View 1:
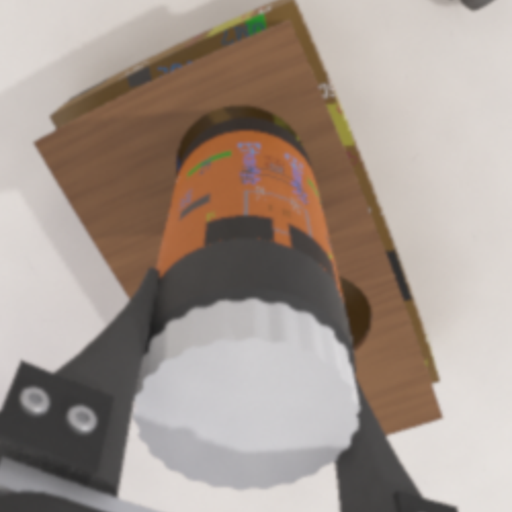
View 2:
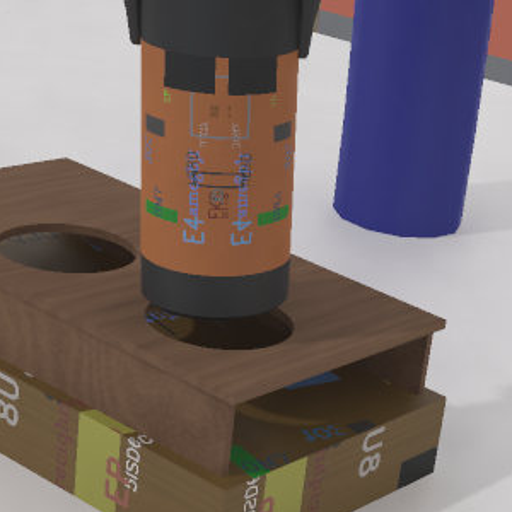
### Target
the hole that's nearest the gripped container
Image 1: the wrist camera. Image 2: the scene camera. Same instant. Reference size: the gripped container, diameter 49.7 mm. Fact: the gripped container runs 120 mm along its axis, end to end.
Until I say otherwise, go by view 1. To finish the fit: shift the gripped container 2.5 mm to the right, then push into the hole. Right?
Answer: No. That move goes the wrong way. Tilt the gripped container's back end 4° to the left, pivoting on its leading end. Move the gripped container 2.5 mm to the left. Then slide it straight in.
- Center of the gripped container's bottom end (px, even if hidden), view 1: [245, 178]
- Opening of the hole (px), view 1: [241, 168]
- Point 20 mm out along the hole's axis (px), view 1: [237, 189]
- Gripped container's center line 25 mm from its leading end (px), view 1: [246, 209]
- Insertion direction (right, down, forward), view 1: [0.06, -0.51, 0.86]
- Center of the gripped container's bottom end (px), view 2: [215, 295]
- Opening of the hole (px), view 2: [219, 319]
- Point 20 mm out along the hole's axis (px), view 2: [225, 265]
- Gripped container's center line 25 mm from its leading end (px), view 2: [216, 225]
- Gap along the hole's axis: 8.8 mm
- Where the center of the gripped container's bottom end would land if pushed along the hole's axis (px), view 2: [212, 319]
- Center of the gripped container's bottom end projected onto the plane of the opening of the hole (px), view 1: [247, 169]

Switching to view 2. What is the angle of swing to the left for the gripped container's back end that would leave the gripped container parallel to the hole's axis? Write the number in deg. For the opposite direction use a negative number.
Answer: -4

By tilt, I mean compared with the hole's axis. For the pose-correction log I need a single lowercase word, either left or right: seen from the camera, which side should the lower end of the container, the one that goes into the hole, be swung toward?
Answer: left
